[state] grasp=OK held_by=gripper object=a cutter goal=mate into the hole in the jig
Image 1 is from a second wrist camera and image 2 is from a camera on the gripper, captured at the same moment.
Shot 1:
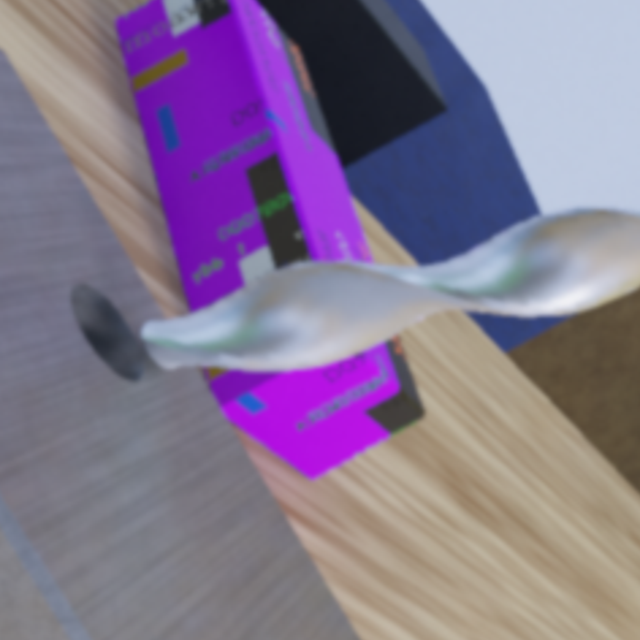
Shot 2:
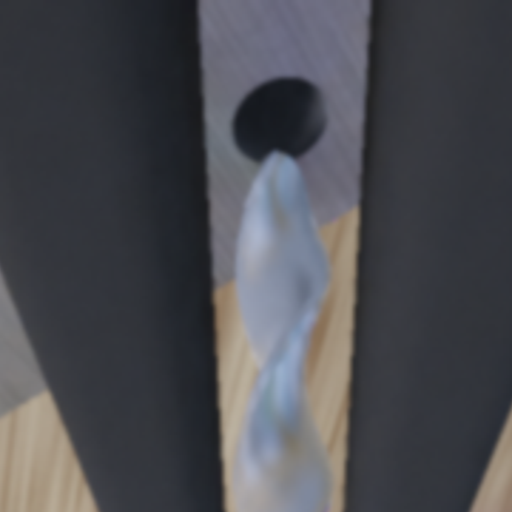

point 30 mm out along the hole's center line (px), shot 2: [396, 421]
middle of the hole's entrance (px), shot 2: [280, 121]
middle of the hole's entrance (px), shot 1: [108, 332]
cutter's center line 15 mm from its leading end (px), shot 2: [284, 357]

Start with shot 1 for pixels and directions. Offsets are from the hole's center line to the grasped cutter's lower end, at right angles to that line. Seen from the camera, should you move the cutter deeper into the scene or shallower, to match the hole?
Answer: Shallower

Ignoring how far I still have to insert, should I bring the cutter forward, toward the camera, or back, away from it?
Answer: I should bring it forward.
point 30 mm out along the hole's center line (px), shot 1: [519, 102]
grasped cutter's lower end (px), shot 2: [284, 185]
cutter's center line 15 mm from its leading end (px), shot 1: [386, 298]

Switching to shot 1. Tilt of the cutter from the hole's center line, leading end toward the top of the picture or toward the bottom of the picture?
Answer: up

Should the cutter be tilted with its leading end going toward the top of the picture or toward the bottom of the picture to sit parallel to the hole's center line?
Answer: down
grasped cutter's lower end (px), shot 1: [161, 345]
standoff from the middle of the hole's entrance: 0.9 mm
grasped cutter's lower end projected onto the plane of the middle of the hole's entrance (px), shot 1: [149, 352]
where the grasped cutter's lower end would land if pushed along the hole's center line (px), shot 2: [280, 177]

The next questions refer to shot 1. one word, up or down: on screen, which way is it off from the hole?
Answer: down

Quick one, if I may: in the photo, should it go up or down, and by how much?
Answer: Up, 2.4 mm

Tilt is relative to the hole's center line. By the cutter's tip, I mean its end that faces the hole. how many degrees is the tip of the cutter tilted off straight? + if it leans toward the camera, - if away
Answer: +2°
